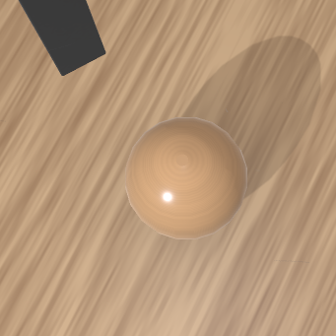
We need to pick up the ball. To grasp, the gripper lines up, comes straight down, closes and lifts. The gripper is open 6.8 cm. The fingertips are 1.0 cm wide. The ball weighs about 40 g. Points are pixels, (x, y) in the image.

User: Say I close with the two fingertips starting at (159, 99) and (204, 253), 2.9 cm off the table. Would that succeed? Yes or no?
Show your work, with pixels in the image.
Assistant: Way in: clear.
The fingers overlap it by 2.1 cm from their tips.
Width at the pads: 4.8 cm
Once gripped, the pads press on it about 10° from head-on.
Weight: about 40 g
Center of mass: (186, 178), 0.2 cm horizontally from the middle of where it's gripped
The pads can hold that.
Answer: Yes
